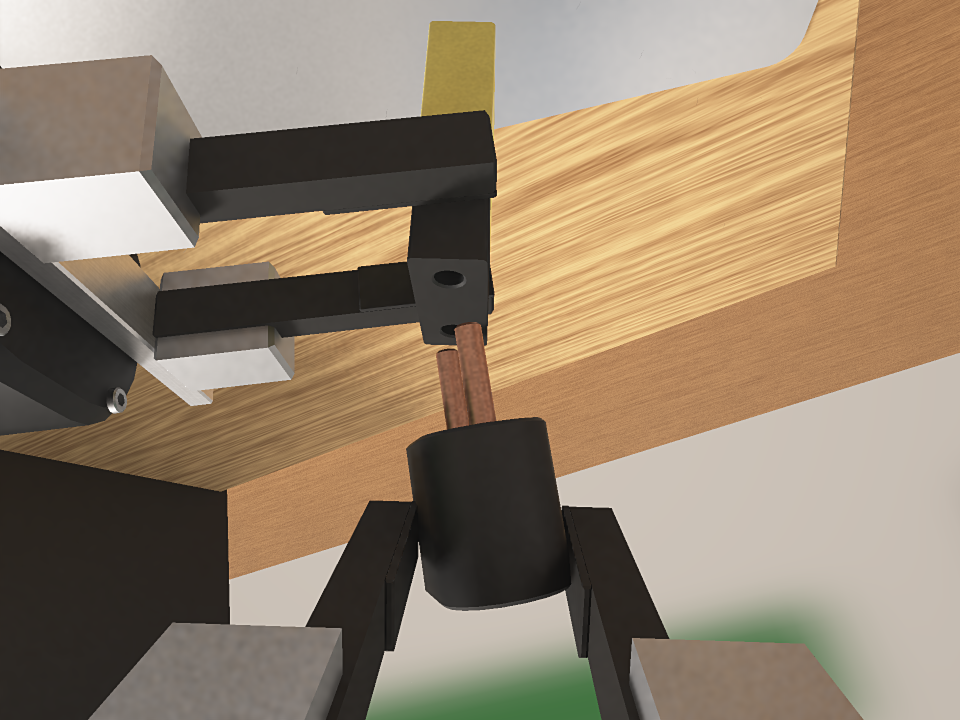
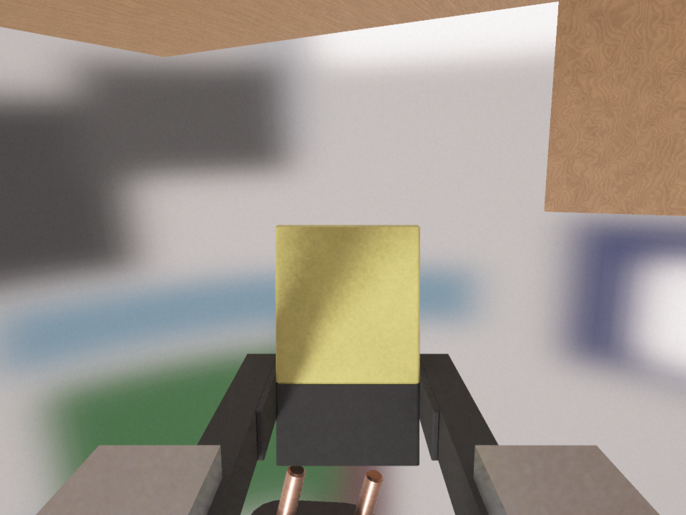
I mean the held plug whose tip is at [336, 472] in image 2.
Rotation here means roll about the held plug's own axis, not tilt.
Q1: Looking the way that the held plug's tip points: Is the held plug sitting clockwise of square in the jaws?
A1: Yes
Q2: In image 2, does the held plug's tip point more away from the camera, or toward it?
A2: Toward
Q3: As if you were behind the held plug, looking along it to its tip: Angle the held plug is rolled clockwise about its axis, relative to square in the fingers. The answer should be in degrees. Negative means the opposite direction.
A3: 14
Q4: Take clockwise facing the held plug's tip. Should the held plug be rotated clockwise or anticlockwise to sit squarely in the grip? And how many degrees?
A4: 14° clockwise
